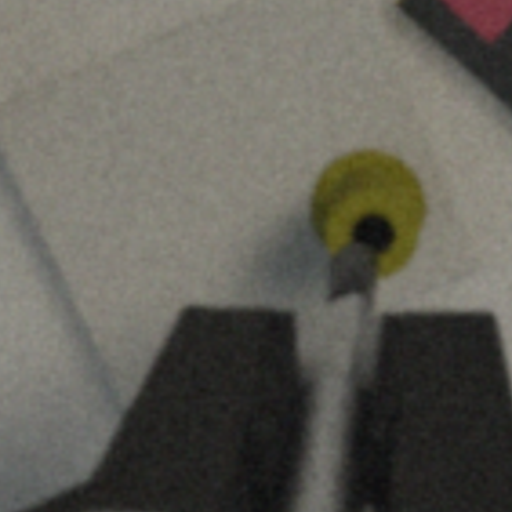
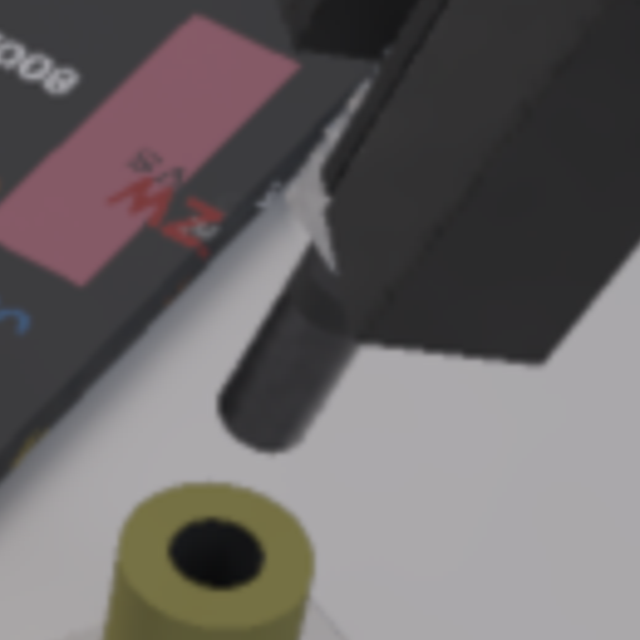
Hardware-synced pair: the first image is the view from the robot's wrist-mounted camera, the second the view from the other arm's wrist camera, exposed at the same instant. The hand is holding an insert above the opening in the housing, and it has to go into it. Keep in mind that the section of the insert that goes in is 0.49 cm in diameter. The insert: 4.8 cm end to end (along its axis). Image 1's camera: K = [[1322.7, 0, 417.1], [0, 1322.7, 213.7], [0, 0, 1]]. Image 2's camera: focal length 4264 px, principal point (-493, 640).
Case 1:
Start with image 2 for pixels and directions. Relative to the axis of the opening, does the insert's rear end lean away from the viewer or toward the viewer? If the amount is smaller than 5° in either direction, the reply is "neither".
neither
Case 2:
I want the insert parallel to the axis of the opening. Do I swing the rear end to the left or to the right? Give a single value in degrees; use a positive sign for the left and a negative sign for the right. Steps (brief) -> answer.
Tip at (260, 417)
10 mm back along its center line: (339, 290)
If it were straight, that would be at (287, 275)
The difference has a component of 53.5 px to the right
At about 21.05 px/mm, that's 53.5 / 21.05 = 2.5 mm
Its rear end leans asin(2.5 / 10) = 14° that way, so its tip points to the left
Final answer: 14
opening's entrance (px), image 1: (372, 235)
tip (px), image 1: (355, 263)
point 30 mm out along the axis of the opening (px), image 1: (384, 305)
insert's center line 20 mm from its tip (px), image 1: (341, 366)
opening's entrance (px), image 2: (216, 553)
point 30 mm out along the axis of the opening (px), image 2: (296, 133)
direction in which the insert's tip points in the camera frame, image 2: [-0.24, 0.57, 0.79]
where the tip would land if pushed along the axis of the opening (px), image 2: (227, 585)
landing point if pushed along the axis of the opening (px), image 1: (353, 237)
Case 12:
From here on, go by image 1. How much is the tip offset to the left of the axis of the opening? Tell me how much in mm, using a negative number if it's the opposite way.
2.2
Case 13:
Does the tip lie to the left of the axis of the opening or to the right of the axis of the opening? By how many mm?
2.2 mm left
